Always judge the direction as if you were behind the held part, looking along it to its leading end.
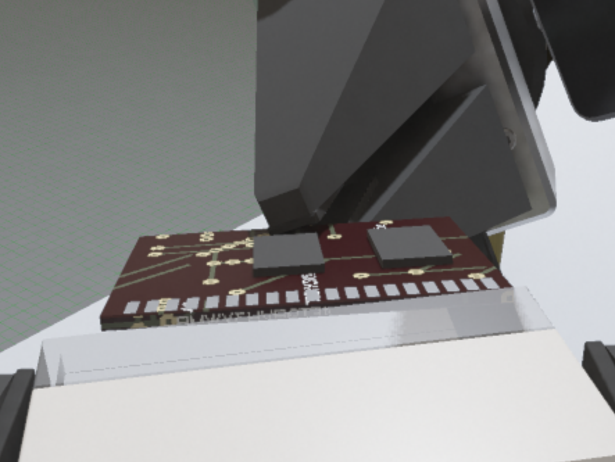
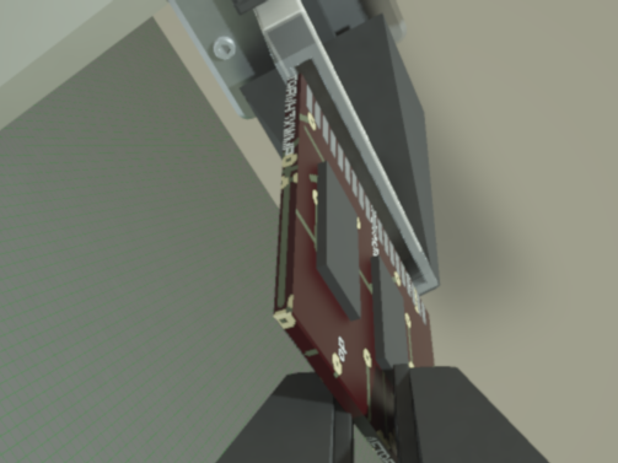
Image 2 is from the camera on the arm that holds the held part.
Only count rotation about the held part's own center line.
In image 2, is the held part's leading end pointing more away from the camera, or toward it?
Away
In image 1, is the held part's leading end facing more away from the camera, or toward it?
Toward
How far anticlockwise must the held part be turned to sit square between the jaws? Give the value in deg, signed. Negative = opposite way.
-19.9
